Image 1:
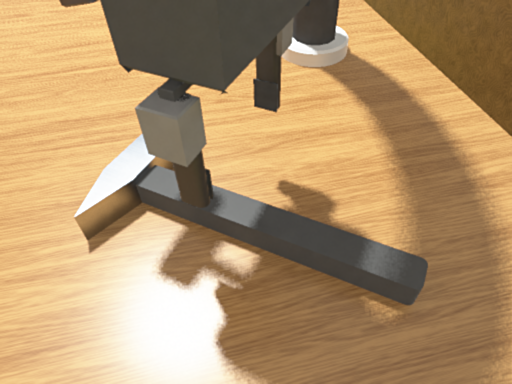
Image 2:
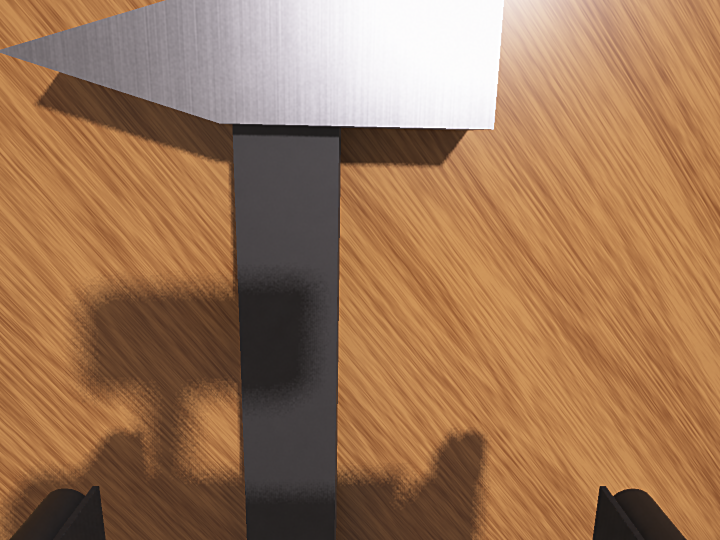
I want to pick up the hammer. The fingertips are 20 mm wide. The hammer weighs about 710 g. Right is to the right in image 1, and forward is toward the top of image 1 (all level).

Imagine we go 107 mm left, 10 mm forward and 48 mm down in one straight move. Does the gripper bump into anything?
Yes
